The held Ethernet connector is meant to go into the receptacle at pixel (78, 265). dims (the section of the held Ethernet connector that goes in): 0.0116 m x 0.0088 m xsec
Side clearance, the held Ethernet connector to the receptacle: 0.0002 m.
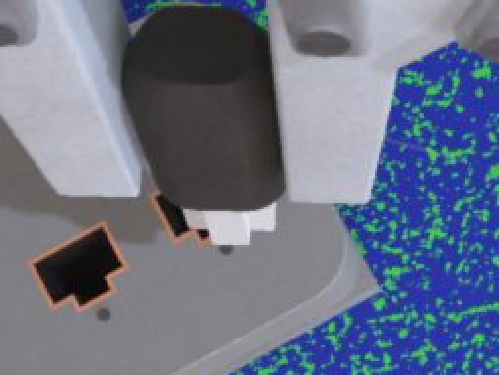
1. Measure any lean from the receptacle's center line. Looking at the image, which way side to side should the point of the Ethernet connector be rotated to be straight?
Right
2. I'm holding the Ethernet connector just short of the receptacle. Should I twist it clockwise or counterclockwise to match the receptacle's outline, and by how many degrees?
Counterclockwise, 30 degrees.
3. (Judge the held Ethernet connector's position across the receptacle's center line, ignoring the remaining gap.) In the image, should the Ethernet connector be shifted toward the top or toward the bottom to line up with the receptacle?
Toward the bottom
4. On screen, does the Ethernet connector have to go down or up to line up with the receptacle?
Down
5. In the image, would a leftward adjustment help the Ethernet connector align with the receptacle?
Yes
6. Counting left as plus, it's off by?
-26.3 mm
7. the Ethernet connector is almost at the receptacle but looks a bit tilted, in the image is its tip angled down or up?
its tip is angled down.
